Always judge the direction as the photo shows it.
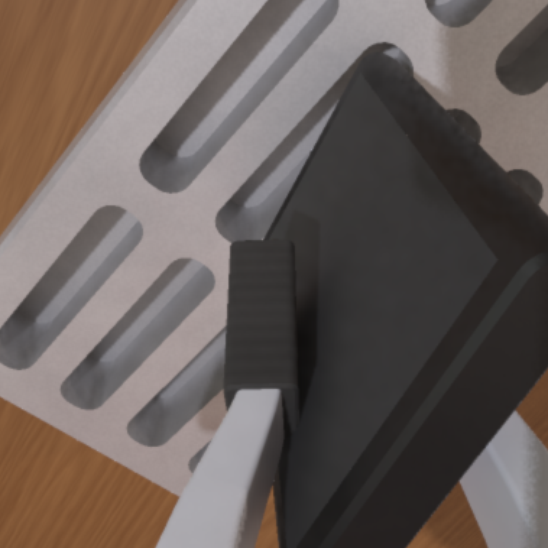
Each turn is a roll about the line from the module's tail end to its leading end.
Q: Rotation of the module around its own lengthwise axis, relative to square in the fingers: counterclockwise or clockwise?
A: clockwise

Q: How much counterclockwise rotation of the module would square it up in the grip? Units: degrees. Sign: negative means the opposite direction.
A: 29
